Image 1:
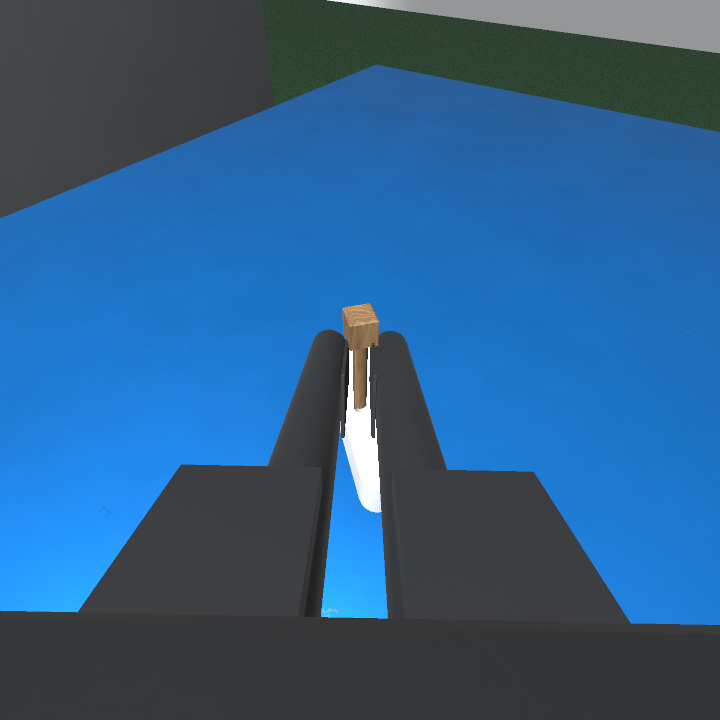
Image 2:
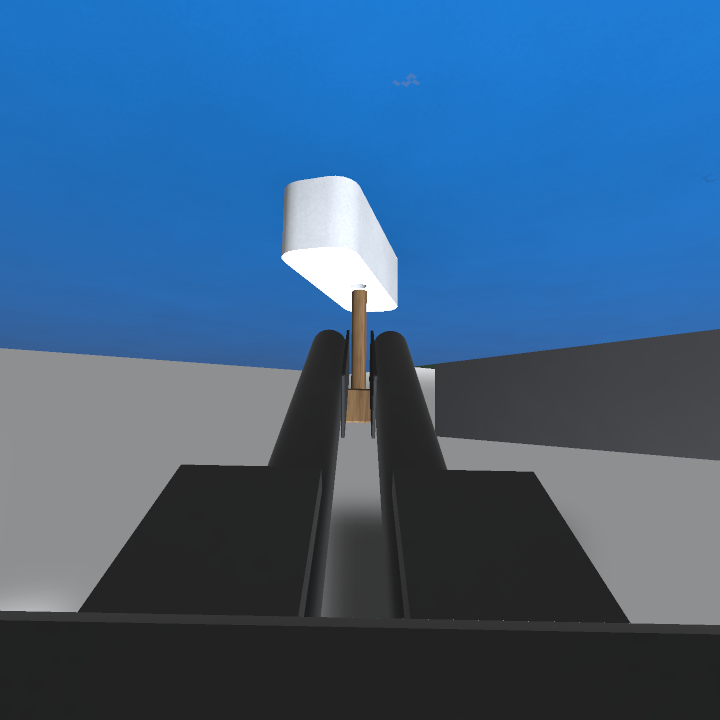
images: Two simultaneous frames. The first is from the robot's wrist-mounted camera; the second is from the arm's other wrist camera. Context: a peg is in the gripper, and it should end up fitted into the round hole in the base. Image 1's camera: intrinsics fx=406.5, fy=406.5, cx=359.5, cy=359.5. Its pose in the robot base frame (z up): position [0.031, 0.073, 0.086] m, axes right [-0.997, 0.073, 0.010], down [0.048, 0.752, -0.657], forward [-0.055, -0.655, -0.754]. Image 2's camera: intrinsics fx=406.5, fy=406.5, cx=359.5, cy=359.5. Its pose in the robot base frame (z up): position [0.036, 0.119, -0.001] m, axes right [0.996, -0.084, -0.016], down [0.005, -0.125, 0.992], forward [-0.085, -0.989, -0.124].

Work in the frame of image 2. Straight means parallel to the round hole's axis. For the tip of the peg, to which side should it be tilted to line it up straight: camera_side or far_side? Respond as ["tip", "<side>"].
["tip", "far_side"]
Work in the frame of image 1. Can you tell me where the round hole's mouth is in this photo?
(360, 406)
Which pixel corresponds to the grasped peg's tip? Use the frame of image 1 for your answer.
(359, 403)
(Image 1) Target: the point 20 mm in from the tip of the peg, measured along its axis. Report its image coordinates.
(360, 368)
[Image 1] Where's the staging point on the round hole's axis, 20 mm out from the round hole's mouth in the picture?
(361, 374)
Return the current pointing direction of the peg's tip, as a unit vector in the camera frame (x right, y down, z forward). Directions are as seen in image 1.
[0.00, 0.69, 0.72]
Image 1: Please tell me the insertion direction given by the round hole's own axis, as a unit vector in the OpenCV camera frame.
[-0.01, 0.66, 0.75]
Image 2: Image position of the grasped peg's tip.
(359, 291)
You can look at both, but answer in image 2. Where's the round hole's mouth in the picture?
(358, 286)
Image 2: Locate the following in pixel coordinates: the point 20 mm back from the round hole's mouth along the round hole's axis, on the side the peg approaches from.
(357, 343)
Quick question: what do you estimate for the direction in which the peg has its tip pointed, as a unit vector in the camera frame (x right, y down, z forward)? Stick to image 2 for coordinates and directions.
[0.01, -1.00, 0.08]
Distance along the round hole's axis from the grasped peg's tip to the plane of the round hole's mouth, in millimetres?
1.7 mm
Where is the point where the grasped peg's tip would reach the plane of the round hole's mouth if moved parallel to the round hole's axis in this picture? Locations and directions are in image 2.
(359, 286)
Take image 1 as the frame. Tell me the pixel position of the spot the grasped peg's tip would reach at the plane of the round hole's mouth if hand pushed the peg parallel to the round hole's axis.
(359, 406)
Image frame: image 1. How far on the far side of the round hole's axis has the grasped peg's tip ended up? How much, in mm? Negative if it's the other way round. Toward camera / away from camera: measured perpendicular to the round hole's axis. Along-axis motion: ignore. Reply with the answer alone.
0.4
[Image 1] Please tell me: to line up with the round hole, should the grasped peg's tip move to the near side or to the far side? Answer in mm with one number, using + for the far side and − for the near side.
-0.4
